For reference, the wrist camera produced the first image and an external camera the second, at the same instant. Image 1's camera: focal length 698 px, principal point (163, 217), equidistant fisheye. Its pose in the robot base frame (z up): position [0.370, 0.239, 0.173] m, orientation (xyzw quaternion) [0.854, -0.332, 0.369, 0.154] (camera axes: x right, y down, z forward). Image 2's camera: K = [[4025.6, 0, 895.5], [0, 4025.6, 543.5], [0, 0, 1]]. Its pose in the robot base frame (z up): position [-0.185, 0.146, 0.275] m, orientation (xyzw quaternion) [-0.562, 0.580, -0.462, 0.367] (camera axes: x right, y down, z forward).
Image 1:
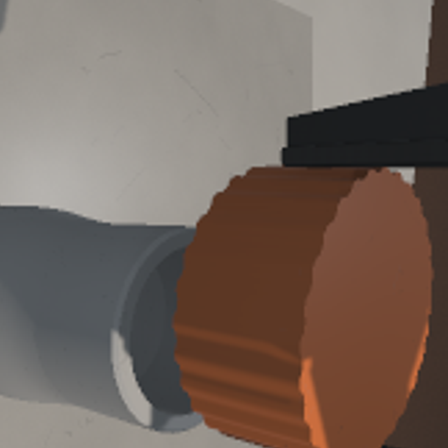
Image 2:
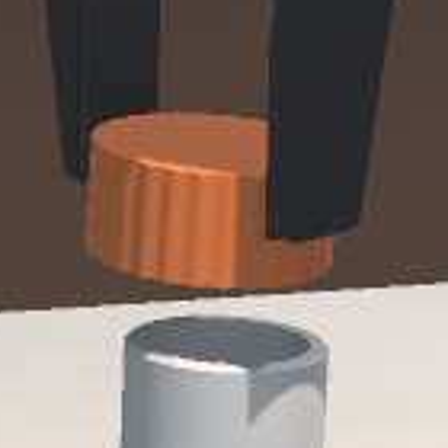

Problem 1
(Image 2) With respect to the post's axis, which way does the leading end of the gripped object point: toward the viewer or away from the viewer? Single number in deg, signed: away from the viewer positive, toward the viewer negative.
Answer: 1

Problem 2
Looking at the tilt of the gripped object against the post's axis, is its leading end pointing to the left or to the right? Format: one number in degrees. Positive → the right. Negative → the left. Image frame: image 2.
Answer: -2

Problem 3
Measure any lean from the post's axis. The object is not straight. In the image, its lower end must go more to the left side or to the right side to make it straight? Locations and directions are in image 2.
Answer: right

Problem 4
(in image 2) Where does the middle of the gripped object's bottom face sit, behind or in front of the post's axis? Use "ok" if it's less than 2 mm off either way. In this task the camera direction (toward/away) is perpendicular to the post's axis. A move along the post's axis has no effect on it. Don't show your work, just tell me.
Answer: Behind

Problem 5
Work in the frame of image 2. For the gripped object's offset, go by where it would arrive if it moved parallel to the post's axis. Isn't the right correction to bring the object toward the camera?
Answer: Yes

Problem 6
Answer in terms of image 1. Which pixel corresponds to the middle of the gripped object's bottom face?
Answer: (264, 303)

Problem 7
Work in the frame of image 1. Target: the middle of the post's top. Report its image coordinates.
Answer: (191, 331)

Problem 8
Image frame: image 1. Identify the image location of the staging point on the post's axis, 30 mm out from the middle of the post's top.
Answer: (376, 359)

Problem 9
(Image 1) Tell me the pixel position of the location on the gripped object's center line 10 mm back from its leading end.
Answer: (328, 312)

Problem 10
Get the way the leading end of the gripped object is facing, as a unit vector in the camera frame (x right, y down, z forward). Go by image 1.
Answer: [-0.73, -0.05, 0.68]

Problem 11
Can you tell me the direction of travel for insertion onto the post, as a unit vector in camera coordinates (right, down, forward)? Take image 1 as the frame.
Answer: [-0.73, -0.02, 0.68]

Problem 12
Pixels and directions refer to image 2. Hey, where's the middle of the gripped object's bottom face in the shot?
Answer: (208, 253)

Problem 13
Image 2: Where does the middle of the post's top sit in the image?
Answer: (227, 341)

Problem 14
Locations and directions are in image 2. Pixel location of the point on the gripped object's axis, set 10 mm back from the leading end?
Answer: (213, 190)

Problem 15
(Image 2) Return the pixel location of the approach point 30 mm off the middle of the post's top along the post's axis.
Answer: (235, 148)

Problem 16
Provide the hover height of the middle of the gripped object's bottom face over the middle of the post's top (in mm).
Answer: 12.5 mm

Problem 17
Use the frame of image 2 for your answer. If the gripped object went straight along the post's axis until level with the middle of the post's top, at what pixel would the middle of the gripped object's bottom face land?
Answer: (205, 332)

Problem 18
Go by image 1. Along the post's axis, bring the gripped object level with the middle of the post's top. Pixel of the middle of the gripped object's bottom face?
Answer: (194, 295)
